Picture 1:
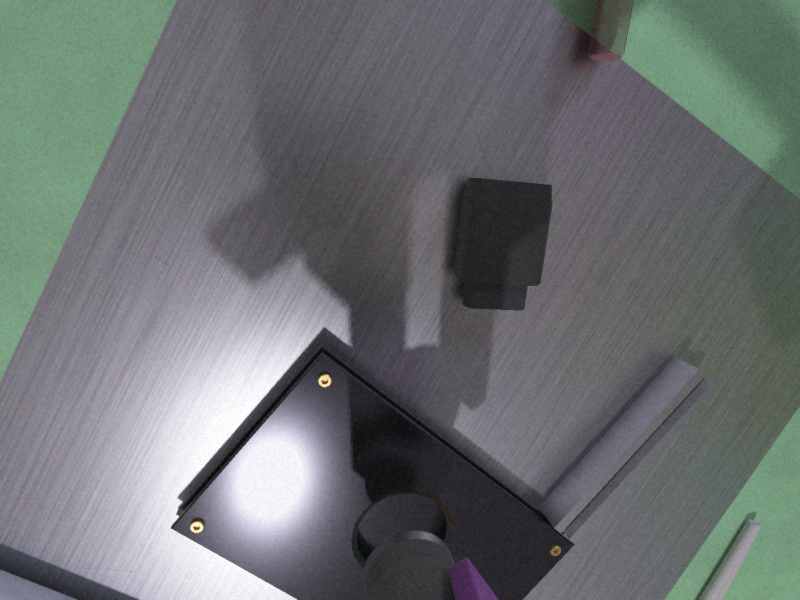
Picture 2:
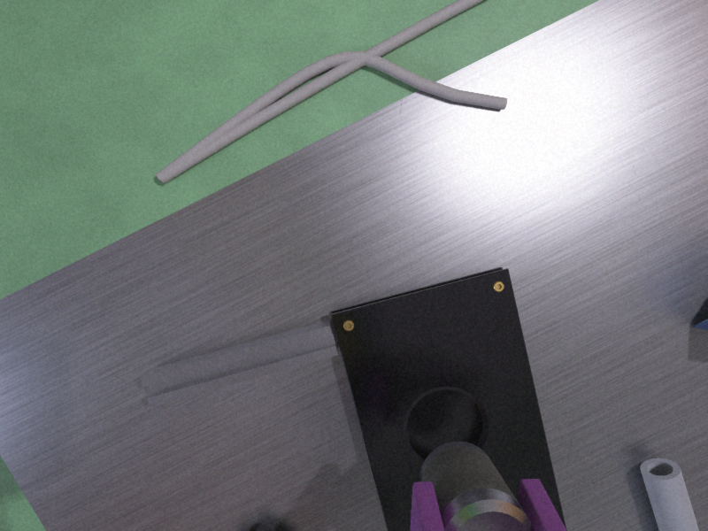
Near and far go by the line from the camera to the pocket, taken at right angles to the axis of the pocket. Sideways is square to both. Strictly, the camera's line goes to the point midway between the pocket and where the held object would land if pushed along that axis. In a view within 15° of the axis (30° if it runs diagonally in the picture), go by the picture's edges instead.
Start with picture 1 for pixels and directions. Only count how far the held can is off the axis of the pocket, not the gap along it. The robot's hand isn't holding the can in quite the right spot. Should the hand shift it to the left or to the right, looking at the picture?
It should shift it to the right.
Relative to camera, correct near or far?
Far
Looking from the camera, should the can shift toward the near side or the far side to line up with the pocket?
Far side
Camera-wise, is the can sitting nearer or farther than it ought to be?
nearer
